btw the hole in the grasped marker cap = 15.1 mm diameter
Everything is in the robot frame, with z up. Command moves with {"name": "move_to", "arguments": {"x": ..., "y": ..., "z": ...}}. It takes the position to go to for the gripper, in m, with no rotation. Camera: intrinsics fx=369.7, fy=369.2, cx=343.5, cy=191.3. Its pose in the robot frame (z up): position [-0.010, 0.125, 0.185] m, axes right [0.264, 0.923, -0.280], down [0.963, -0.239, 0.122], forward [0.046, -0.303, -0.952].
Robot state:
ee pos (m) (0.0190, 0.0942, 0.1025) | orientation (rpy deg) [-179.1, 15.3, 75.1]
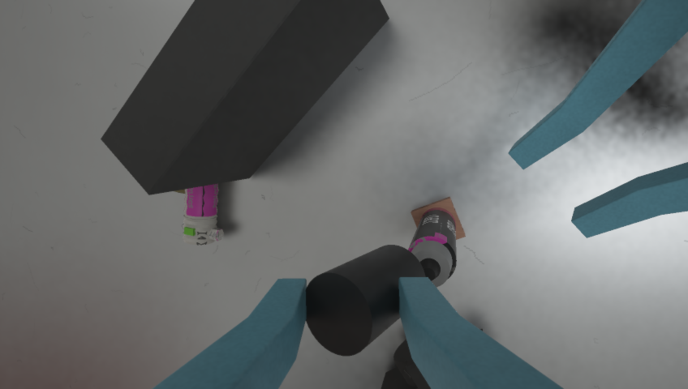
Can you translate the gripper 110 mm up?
{"name": "move_to", "arguments": {"x": 0.0190, "y": 0.0942, "z": 0.2125}}

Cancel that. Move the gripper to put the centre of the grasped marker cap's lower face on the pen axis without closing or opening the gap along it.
{"name": "move_to", "arguments": {"x": 0.0215, "y": 0.1028, "z": 0.1025}}
